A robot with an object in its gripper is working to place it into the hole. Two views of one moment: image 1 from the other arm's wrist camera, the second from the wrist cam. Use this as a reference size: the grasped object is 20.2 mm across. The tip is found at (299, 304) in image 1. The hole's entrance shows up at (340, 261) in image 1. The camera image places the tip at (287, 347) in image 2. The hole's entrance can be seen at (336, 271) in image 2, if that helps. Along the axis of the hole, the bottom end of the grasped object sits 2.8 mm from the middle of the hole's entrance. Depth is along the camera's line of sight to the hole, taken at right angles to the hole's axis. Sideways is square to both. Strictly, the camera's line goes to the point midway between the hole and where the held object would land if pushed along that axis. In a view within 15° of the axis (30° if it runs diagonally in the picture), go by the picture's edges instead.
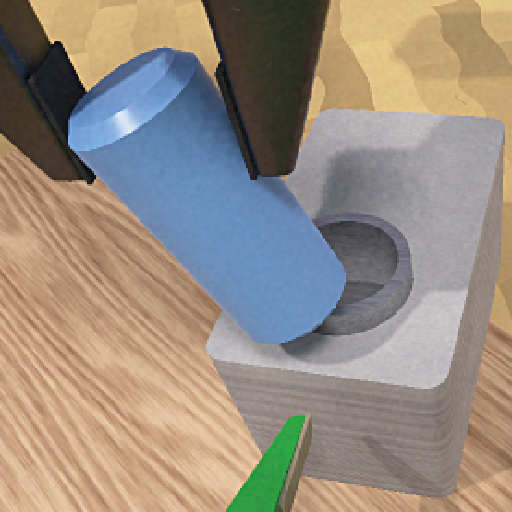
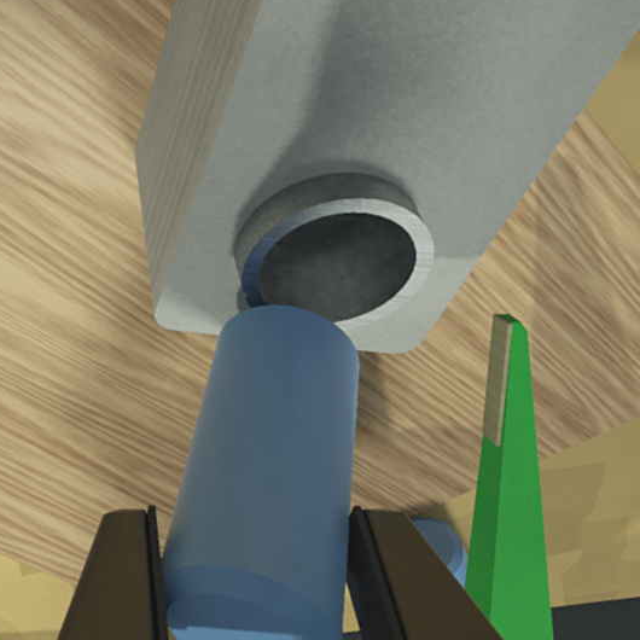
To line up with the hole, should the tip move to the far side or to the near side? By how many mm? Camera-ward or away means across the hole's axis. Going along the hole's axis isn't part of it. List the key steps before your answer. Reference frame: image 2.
Image 2: tip at (287, 347), hole at (336, 271)
Image 1: tip at (299, 304), hole at (340, 261)
Let g be the gap along the axis, d the offset away from image 2's camera, and s the offset to the right in image 2
s ≈ -9.8 mm
In image 2 it looks 8.4 mm out along the axis: 0.74 g + 0.67 d + 0.04 s = 8.4
In image 1 it looks -5.7 mm out along the axis: 0.71 g - 0.7 d + 0.09 s = -5.7
Solving: g = 2.9 mm, d = 9.9 mm
Answer: 9.9 mm to the near side
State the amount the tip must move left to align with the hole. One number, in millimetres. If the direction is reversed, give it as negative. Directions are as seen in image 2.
-9.8
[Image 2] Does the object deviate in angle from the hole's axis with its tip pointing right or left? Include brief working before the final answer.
Tip at (287, 347)
30 mm back along its center line: (259, 523)
If it were straight, that would be at (343, 542)
The difference has a component of 73.7 px left
At about 8.47 px/mm, that's 73.7 / 8.47 = 8.7 mm
Its back end leans asin(8.7 / 30) = 17° that way, so its tip points right
Answer: Right
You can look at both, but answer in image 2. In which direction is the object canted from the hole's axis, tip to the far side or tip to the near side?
Far side
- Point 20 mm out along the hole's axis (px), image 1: (320, 175)
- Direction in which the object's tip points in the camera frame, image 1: [0.40, 0.59, 0.70]
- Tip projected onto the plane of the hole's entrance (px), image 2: (283, 332)
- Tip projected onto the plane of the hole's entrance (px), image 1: (302, 315)
